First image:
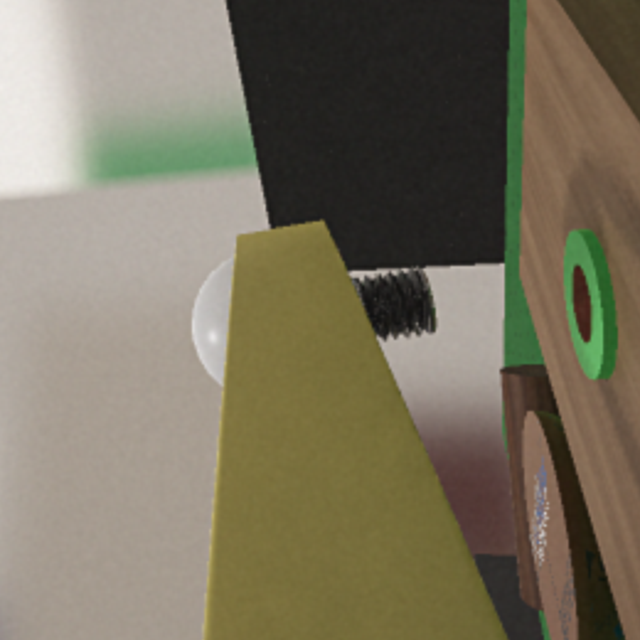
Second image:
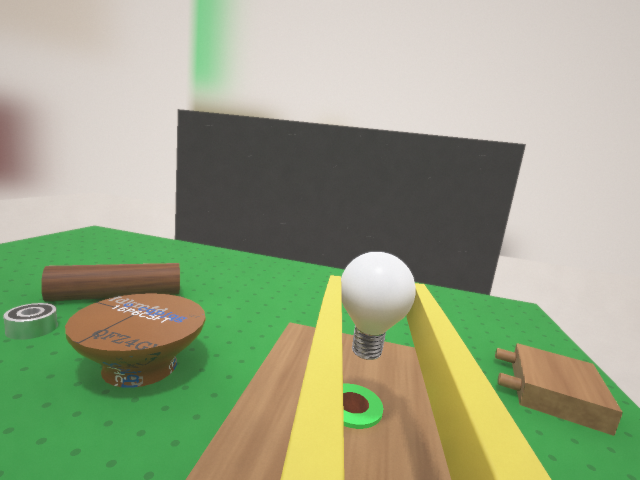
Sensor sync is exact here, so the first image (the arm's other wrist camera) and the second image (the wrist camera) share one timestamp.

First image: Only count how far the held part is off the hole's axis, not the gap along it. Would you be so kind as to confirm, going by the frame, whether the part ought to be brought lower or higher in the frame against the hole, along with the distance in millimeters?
Lower, 1.5 mm
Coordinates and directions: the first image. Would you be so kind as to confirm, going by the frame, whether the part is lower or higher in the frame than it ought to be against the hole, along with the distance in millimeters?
Higher, 1.5 mm
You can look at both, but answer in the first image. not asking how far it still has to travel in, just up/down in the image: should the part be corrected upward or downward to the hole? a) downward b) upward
a
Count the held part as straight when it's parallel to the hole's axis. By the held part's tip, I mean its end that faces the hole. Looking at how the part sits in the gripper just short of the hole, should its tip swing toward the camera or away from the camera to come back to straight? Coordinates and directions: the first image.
Its tip should swing 8° toward the camera.
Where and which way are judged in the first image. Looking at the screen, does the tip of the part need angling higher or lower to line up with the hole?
Lower
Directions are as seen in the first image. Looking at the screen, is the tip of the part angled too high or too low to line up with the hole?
Too high
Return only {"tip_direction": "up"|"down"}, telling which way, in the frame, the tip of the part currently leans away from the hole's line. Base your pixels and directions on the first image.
{"tip_direction": "up"}
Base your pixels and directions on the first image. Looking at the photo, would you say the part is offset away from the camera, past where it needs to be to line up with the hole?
No
